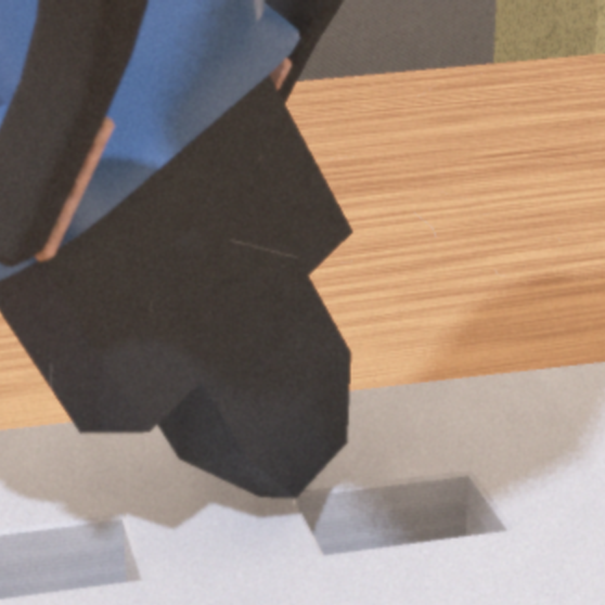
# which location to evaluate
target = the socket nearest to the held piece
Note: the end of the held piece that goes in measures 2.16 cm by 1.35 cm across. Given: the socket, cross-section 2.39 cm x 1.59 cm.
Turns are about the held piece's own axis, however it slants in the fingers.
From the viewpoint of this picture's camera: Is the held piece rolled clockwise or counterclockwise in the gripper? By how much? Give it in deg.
26.4 deg clockwise
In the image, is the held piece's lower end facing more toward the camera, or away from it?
Away
